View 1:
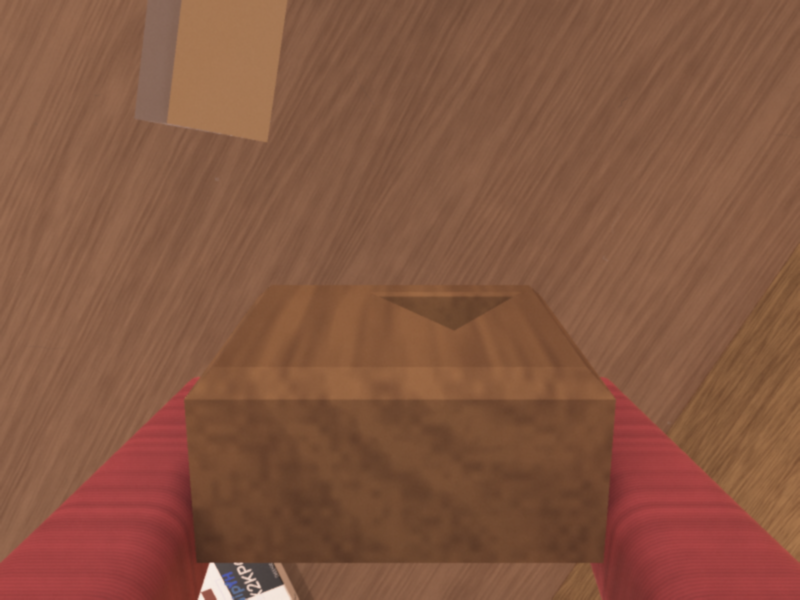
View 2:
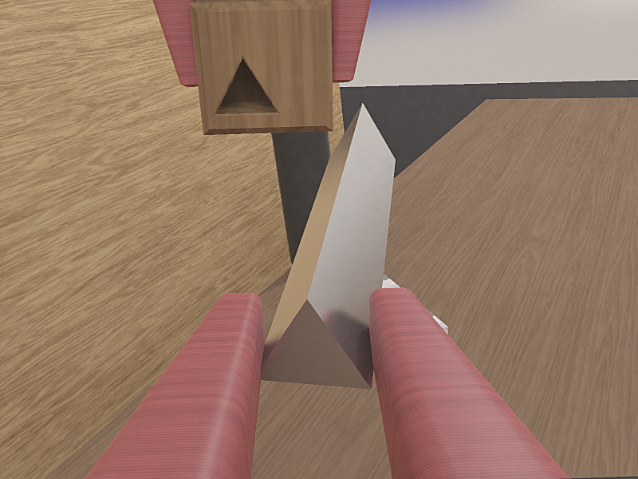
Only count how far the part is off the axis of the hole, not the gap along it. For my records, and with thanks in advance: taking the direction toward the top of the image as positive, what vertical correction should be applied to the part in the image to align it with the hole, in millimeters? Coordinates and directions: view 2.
+8 mm

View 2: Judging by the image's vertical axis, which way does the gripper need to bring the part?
Up

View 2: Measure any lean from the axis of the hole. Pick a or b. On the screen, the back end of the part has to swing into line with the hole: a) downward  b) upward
b

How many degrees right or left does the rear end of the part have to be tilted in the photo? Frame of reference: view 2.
10° right.

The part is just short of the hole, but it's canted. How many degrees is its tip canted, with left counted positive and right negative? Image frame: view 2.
-10°

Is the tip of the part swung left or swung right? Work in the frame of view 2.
It's swung right.

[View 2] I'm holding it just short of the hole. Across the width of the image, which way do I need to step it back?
To the left.

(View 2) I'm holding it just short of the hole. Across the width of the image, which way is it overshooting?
To the right.
